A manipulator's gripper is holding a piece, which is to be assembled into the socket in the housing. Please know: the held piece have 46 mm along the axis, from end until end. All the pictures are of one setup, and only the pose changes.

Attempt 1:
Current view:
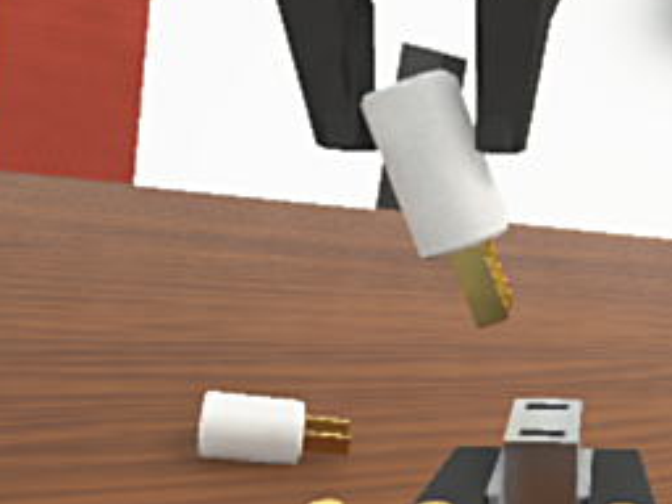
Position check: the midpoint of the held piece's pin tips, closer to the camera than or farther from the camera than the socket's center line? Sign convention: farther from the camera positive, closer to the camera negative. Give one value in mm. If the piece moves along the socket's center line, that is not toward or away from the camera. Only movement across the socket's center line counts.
27.1
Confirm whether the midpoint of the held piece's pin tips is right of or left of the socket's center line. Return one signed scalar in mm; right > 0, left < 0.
-8.4

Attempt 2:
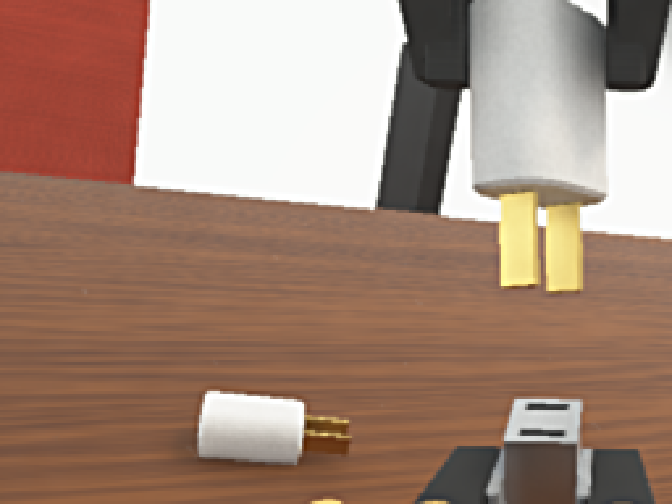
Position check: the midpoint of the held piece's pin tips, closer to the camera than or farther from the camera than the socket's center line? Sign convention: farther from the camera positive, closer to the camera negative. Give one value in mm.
-0.1
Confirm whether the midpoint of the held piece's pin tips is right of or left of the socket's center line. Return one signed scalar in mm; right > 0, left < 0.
-0.2

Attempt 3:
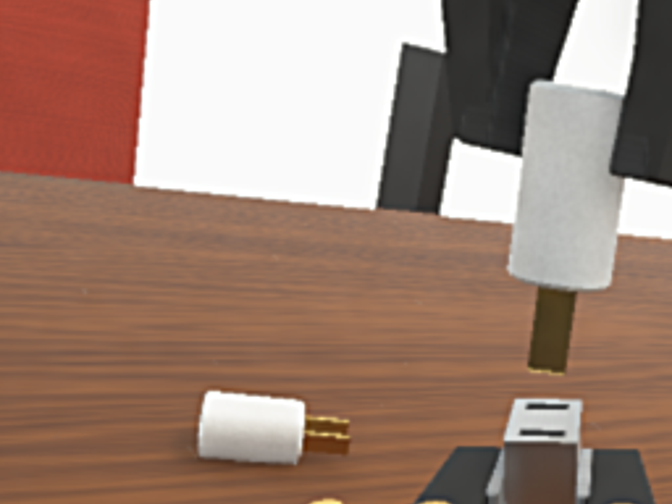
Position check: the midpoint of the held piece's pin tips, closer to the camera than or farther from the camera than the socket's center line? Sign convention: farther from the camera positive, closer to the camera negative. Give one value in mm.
3.1
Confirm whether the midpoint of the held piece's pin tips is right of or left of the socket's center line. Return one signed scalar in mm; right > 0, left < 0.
0.6
